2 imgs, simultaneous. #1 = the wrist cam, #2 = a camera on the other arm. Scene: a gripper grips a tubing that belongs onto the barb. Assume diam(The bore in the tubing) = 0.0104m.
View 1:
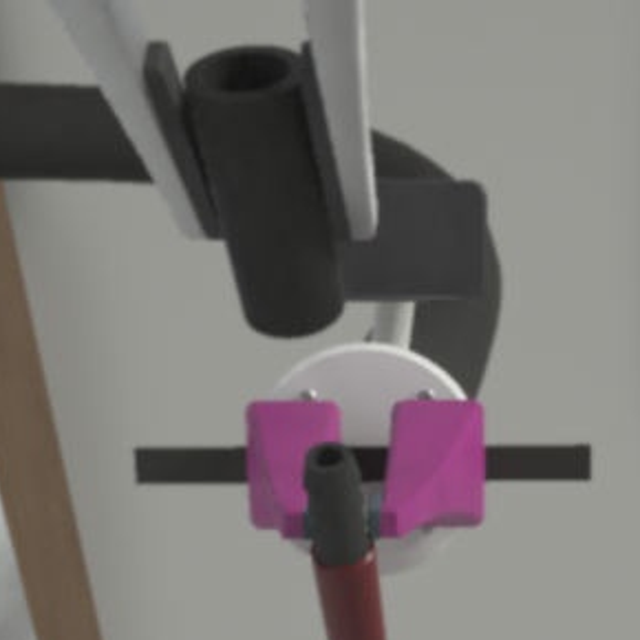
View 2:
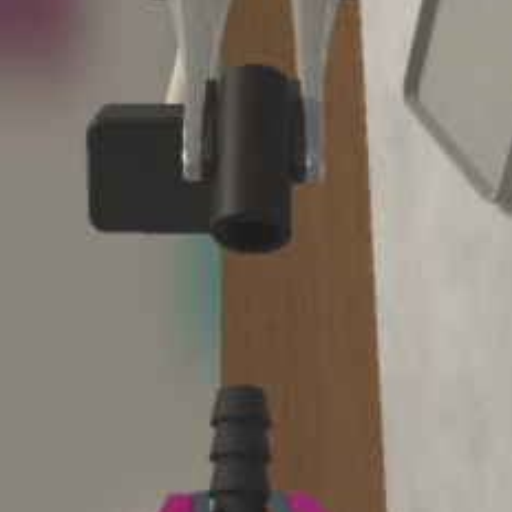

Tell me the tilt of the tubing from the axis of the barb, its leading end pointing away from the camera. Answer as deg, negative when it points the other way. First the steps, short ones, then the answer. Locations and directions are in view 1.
If it were straight, the tubing would be seen about 57° from end-on
It's seen about 54° from end-on
Its back end leans 57 - 54 = 3° closer to the camera, so its leading end points farther from the camera
So: 3
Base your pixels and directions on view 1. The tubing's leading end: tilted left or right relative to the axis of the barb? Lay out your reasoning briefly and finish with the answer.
Leading end at (294, 308)
30 mm back along its center line: (253, 105)
If it were straight, that would be at (259, 98)
The difference has a component of 7.2 px left
At about 8.34 px/mm, that's 7.2 / 8.34 = 0.9 mm
Its back end leans asin(0.9 / 30) = 2° that way, so its leading end points right
So: right
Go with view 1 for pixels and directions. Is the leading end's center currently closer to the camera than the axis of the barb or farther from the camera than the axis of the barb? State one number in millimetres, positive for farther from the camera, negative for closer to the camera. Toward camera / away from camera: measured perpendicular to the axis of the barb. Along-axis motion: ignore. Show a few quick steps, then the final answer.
View 1: leading end at (294, 308), barb at (328, 456)
View 2: leading end at (251, 235), barb at (241, 392)
Let g be the gap along the axis, d the offset away from view 1's camera, and s the offset to the right in view 1
s ≈ -1.4 mm
In view 1 it looks 21.9 mm out along the axis: 0.75 g + 0.66 d = 21.9
In view 2 it looks 27.1 mm out along the axis: 0.95 g + 0.3 d + 0.06 s = 27.1
Solving: g = 28.3 mm, d = 1.0 mm
So: 1.0
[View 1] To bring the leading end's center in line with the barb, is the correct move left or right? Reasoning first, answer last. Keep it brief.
Leading end at (294, 308), barb at (328, 456)
Gap along the axis ≈ 28.1 mm
Pushed straight on, it lands at (319, 453)
Its miss has a component of 8.3 px left
Scale that way ≈ 6.09 px/mm
Offset = 8.3 / 6.09 = 1.4 mm
So: right
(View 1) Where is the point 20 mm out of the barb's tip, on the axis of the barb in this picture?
(312, 358)
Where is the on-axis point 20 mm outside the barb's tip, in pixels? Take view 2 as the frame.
(242, 279)
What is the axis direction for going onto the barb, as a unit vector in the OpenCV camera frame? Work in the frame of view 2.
[-0.05, 0.82, -0.57]
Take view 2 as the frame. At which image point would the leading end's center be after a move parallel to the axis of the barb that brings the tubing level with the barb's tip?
(250, 391)
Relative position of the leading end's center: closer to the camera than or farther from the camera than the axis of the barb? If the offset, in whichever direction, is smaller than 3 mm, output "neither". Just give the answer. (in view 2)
neither
